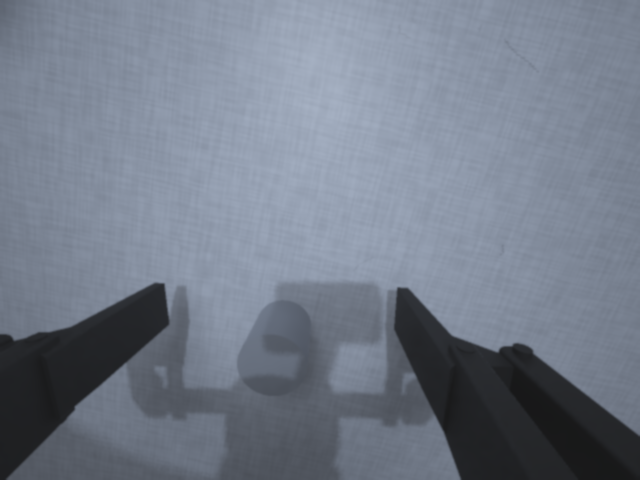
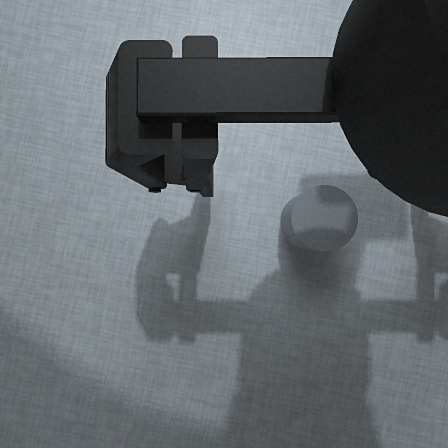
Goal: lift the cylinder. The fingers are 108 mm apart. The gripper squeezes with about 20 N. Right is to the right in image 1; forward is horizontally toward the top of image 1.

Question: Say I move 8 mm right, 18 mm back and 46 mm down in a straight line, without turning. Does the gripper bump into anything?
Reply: Yes.
